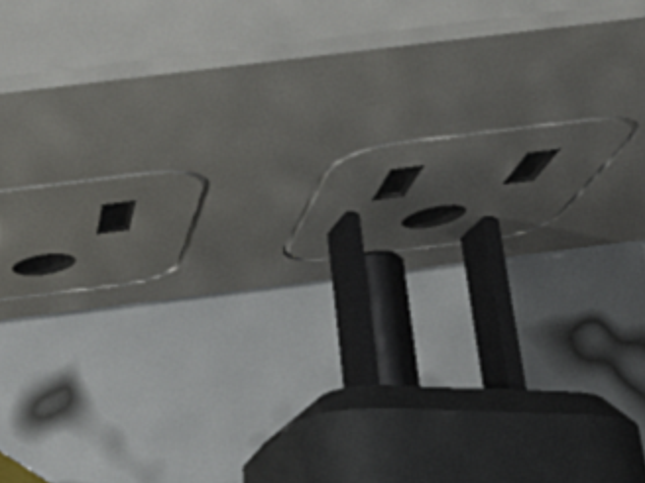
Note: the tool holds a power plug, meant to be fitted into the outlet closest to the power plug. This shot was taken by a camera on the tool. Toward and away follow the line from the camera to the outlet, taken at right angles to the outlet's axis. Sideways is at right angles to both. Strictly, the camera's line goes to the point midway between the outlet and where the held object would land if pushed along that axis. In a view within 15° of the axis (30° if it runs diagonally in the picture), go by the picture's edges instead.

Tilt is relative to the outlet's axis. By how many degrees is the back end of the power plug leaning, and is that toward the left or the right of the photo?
9°, toward the left.
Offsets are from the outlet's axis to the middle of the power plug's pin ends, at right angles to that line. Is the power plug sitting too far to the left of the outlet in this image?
Yes
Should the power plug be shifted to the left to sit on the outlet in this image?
No
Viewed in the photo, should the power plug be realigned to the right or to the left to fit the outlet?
Right
